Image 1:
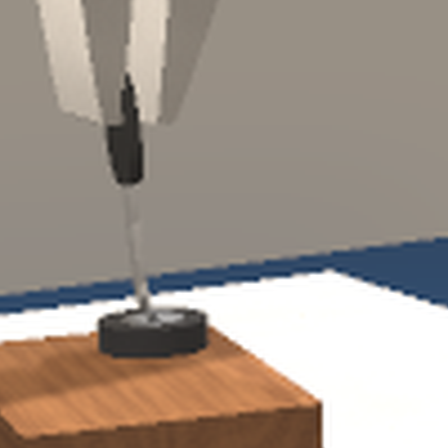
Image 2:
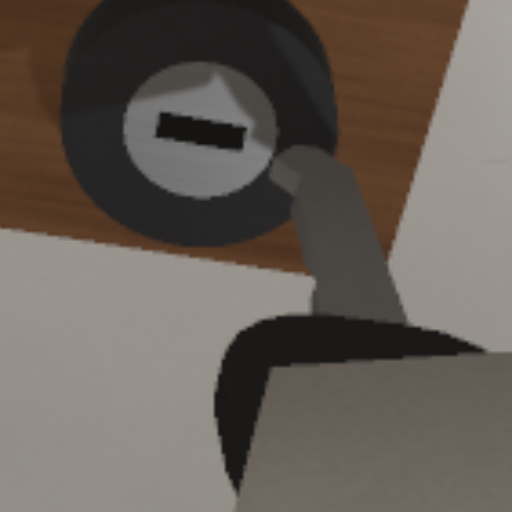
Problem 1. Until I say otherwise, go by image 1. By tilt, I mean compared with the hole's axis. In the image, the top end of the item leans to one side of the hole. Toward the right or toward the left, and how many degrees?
Toward the left, 4°
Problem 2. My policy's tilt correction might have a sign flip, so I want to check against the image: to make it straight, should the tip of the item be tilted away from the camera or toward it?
The tip should be tilted away from the camera.
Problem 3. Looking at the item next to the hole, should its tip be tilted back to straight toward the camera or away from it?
Its tip should be tilted back away from the camera.
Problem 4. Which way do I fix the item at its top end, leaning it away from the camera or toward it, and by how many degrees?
Toward the camera, 4°
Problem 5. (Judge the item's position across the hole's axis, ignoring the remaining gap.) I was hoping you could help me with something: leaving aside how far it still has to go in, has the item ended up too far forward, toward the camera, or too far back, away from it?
back
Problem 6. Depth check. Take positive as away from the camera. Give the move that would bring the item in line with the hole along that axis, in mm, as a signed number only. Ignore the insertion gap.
-9.0
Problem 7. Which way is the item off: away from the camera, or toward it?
away
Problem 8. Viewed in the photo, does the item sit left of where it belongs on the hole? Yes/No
Yes
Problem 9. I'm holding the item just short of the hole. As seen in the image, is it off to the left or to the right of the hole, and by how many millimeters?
To the left, 1.7 mm
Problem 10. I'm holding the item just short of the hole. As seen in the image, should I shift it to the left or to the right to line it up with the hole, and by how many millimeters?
To the right, 1.7 mm
